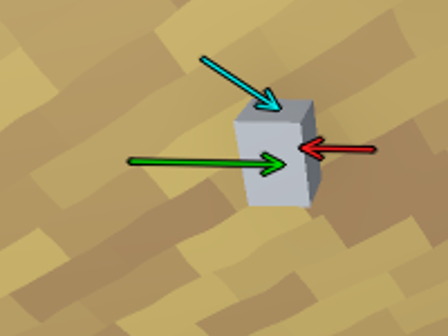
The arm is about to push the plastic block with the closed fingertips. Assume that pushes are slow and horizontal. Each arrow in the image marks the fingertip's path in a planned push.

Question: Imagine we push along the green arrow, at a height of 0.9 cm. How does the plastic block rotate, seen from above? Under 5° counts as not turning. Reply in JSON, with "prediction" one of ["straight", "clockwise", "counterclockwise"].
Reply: {"prediction": "counterclockwise"}
